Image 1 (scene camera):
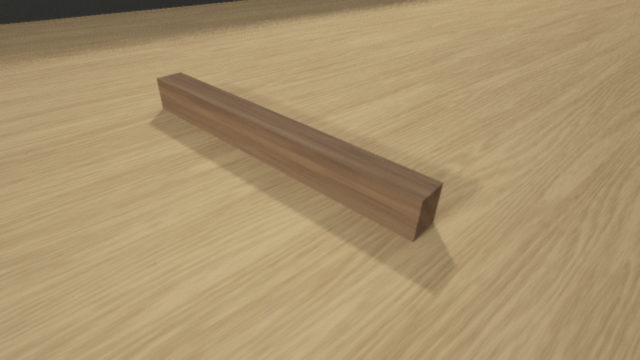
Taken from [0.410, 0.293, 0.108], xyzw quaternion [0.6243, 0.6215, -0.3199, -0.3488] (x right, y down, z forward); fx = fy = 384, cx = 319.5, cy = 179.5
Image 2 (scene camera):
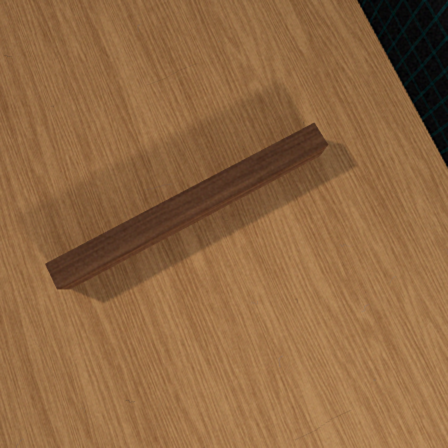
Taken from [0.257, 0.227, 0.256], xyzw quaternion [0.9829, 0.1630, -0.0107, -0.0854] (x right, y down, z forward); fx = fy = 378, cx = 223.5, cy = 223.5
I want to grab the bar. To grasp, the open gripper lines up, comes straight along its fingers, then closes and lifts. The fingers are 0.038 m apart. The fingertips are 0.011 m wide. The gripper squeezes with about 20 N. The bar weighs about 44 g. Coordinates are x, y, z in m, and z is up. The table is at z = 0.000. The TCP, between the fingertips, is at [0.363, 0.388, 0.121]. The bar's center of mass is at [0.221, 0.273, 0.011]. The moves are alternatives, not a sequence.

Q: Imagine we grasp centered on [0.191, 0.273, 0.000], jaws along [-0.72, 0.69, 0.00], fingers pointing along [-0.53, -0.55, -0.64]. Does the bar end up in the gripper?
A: No.

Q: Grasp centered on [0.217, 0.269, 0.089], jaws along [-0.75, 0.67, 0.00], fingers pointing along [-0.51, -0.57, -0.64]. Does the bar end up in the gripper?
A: No

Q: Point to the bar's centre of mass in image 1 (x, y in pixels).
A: [268, 136]

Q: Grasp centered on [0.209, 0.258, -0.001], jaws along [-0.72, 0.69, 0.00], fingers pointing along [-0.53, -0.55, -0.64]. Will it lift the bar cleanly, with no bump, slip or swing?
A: No.

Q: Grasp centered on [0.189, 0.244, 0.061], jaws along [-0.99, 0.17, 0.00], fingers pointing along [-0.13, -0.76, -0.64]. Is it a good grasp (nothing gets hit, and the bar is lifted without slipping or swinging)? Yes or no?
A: No

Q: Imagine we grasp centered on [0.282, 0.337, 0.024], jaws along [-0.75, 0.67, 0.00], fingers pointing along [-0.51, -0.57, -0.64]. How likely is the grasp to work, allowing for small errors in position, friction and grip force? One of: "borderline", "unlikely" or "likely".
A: borderline
